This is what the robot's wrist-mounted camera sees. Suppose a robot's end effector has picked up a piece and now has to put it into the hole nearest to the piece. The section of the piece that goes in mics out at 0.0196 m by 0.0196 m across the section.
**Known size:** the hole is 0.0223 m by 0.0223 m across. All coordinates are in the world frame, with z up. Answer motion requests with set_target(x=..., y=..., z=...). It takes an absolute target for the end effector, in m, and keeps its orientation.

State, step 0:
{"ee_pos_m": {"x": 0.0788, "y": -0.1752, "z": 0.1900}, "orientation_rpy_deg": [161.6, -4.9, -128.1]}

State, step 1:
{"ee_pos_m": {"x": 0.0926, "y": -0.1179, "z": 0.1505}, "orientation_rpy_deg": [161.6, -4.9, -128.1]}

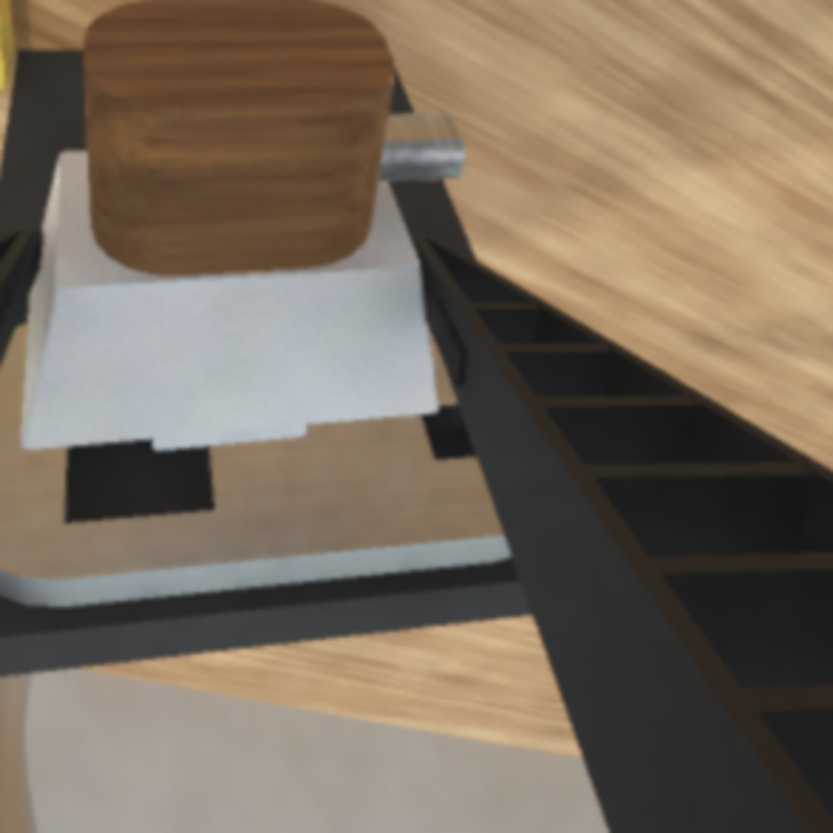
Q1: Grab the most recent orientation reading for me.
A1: [161.6, -4.9, -128.1]
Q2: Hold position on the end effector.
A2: set_target(x=0.0926, y=-0.1179, z=0.1505)
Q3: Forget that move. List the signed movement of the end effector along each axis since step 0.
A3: {"x": 0.0138, "y": 0.0573, "z": -0.0395}
